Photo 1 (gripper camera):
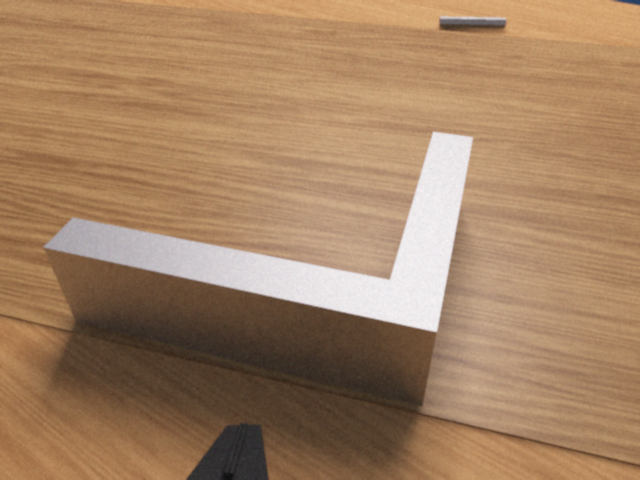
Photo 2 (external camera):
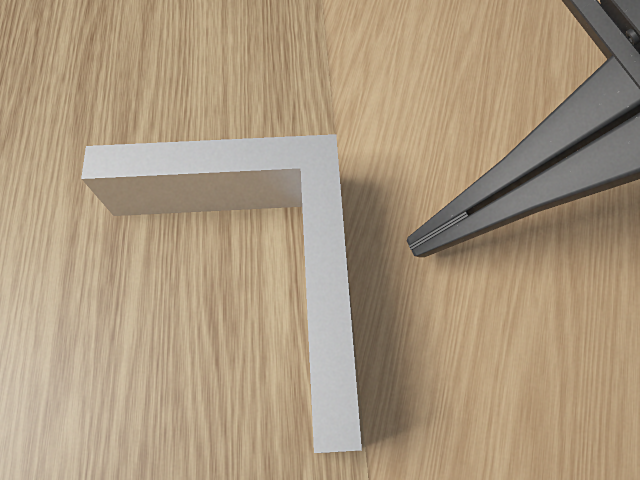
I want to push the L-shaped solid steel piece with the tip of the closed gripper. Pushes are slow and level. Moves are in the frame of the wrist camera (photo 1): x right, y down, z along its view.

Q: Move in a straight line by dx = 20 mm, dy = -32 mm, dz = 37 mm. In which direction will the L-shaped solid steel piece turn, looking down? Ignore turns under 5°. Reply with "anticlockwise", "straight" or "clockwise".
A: straight

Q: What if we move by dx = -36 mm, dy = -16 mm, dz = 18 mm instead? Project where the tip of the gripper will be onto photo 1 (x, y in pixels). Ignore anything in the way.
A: (122, 358)

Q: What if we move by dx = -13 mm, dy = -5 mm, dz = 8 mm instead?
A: (200, 407)

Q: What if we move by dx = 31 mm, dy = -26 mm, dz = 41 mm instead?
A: (359, 309)
